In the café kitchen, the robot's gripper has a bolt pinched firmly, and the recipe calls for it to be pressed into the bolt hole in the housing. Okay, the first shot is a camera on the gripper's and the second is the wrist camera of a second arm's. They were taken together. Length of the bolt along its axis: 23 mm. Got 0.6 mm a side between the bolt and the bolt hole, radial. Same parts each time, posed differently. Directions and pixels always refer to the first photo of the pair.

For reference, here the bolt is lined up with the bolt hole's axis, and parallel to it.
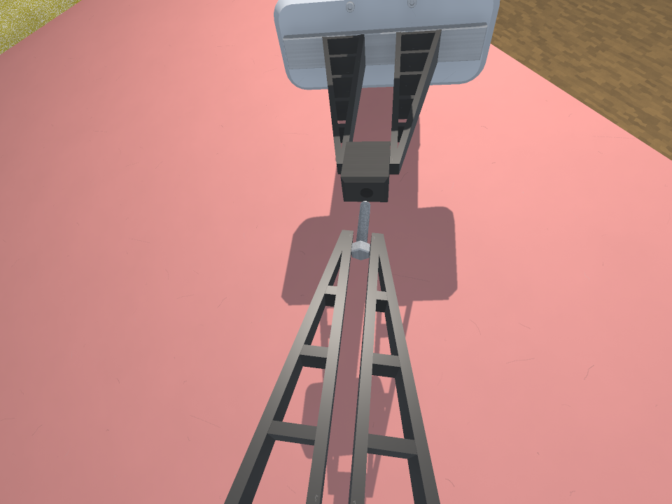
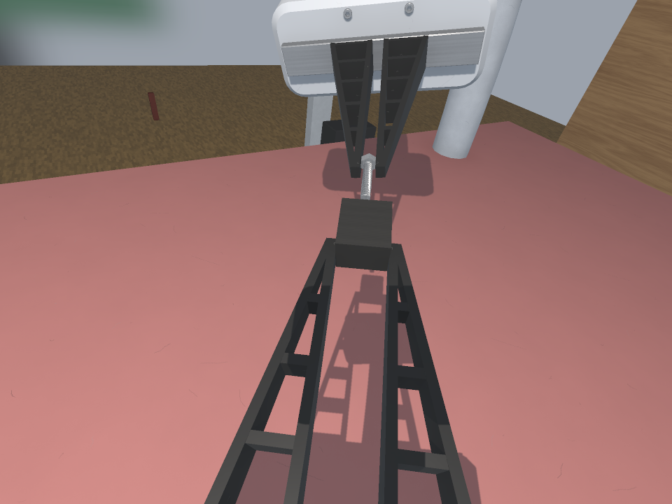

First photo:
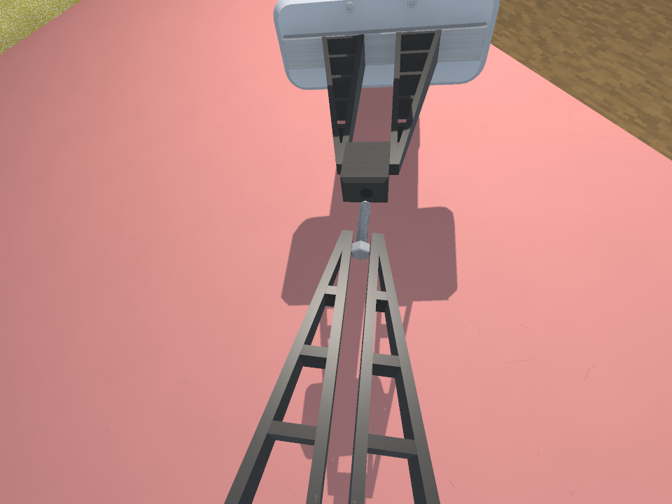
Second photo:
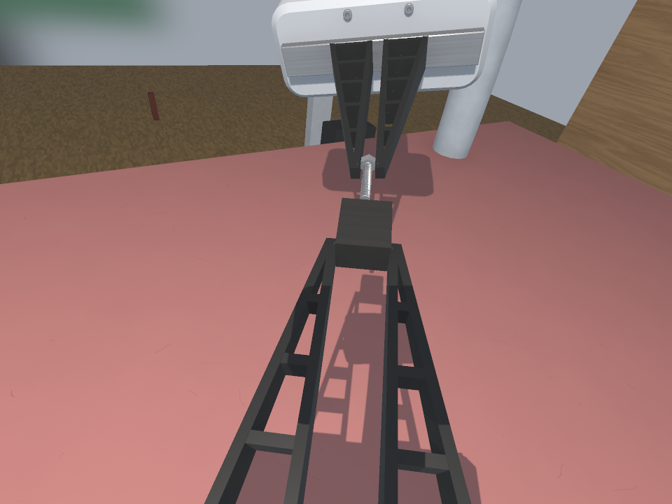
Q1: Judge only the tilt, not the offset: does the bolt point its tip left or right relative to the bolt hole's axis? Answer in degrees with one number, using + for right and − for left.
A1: 0

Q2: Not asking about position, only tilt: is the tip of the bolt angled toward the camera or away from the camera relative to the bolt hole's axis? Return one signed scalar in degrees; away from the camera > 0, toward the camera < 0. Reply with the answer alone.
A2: 0

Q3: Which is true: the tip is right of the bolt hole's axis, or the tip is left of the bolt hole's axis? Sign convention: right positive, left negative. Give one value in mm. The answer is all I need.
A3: 0.1

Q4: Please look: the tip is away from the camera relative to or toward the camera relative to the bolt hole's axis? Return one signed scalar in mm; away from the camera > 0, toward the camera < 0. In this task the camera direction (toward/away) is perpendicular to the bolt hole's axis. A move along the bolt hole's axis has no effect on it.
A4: 0.2
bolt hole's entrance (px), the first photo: (366, 193)
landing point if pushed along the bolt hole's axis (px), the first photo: (366, 193)
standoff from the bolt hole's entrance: 5.7 mm

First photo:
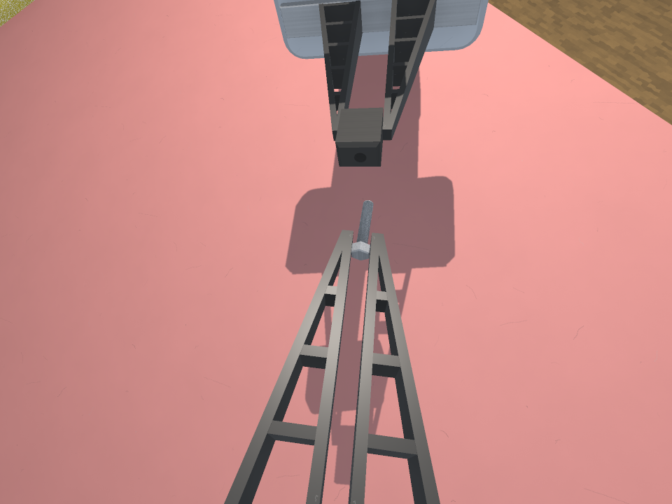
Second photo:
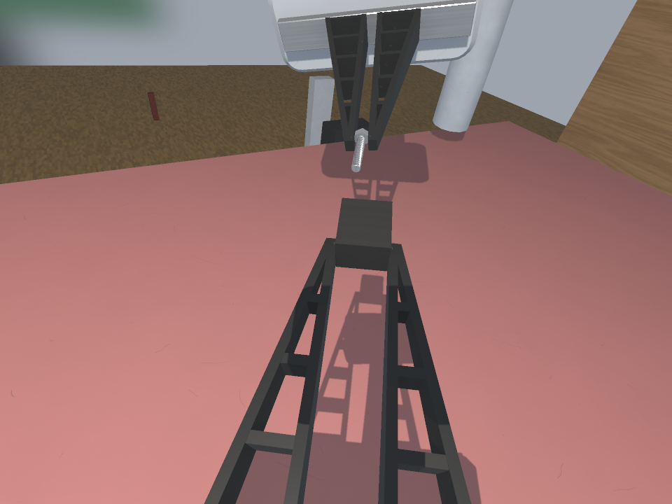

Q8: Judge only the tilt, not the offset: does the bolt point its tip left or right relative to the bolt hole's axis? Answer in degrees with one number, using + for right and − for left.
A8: 3

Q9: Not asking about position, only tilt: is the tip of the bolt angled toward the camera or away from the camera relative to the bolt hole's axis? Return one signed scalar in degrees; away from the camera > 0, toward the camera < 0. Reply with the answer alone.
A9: 1

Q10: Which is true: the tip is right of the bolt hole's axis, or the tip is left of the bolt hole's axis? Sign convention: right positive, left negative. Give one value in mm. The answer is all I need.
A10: 5.1

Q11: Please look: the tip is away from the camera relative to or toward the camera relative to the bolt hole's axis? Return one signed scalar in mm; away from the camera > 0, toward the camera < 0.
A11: -0.1
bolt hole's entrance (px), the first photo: (360, 157)
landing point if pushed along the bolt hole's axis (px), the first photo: (372, 158)
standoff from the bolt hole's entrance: 23.7 mm

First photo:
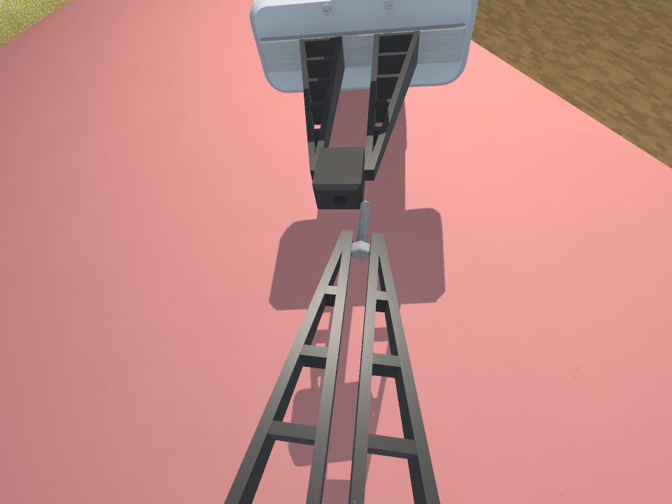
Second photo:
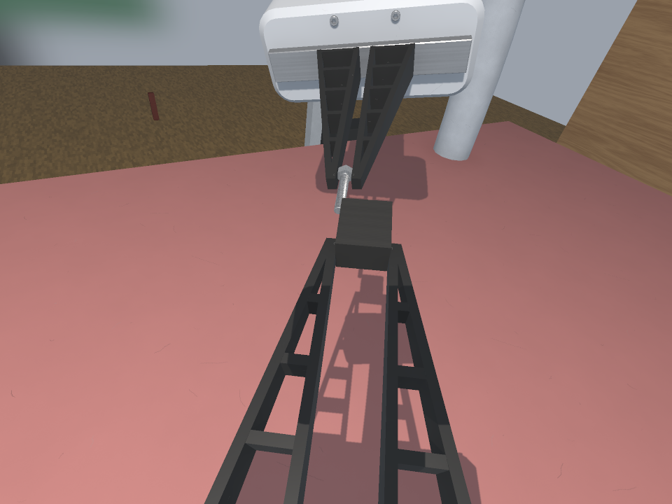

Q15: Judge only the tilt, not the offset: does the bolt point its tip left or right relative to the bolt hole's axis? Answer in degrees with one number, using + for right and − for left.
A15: 1

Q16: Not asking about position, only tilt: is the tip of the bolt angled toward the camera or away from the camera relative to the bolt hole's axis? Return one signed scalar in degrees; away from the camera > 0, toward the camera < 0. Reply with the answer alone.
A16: 0

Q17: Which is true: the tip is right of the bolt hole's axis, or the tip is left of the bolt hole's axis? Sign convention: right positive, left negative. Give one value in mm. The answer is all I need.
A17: 9.8

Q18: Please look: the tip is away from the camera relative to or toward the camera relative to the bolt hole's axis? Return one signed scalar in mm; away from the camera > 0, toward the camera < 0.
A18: 0.6
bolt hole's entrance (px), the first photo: (339, 200)
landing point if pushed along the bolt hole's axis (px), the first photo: (365, 204)
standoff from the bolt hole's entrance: 0.2 mm

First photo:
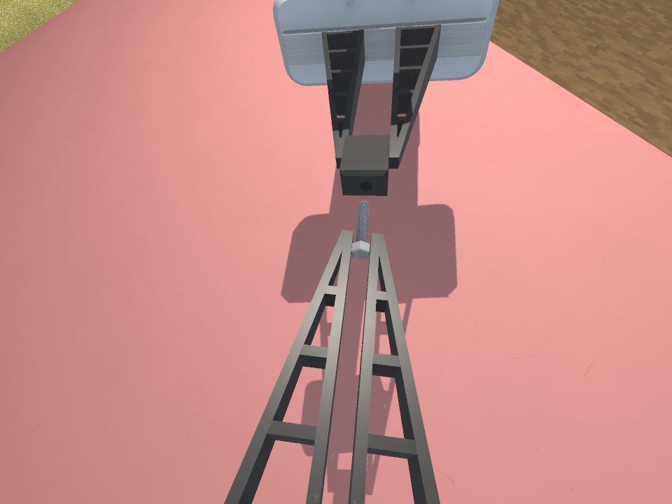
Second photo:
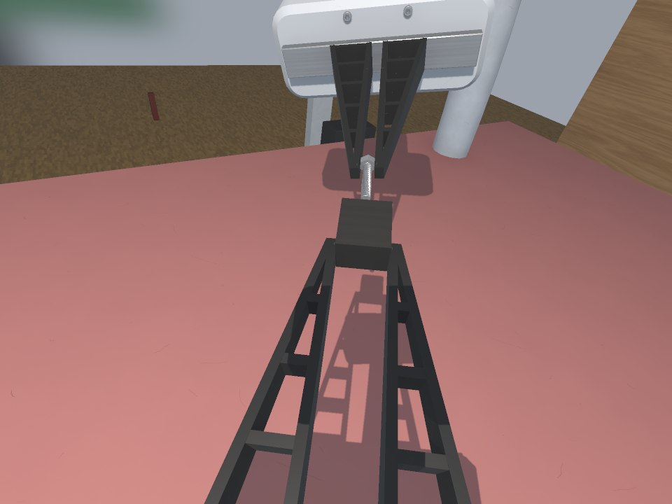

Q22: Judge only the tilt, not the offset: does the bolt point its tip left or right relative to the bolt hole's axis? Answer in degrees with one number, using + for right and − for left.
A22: -1

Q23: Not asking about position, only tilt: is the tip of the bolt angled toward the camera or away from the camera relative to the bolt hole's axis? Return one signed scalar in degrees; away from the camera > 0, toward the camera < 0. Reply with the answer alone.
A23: 0

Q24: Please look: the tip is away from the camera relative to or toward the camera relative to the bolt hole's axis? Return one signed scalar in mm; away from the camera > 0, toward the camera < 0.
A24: 1.8
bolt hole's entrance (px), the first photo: (365, 186)
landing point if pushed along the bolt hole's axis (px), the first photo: (365, 190)
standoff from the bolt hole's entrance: 7.7 mm

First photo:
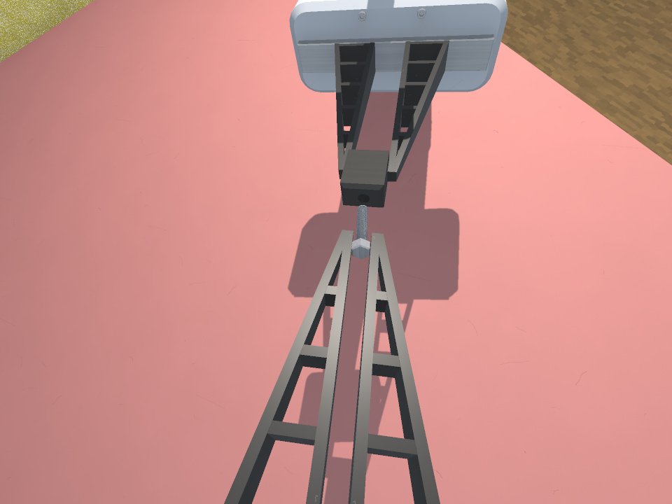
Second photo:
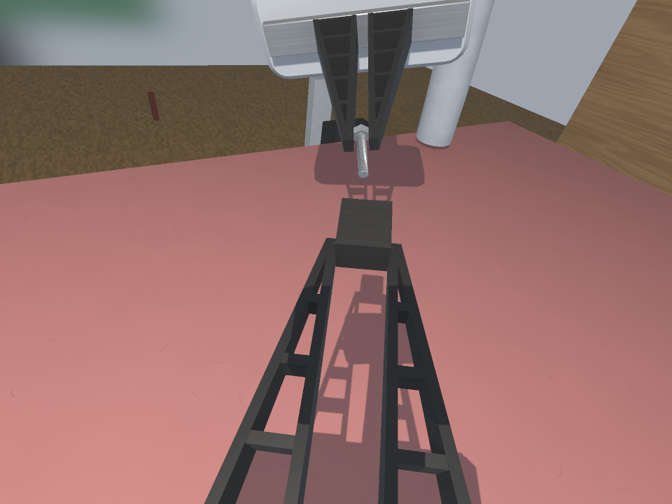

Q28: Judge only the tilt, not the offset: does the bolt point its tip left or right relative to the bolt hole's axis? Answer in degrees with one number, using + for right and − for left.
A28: -5

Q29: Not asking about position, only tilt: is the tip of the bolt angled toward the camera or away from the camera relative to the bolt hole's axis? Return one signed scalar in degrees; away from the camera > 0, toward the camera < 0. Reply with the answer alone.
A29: 10

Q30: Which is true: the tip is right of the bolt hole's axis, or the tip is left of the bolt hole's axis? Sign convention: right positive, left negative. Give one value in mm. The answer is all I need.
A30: 0.3

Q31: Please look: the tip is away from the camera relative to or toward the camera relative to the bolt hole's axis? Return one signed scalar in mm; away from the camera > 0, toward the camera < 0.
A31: -7.0
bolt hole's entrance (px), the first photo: (363, 198)
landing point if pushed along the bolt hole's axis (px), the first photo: (366, 187)
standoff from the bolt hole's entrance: 11.7 mm
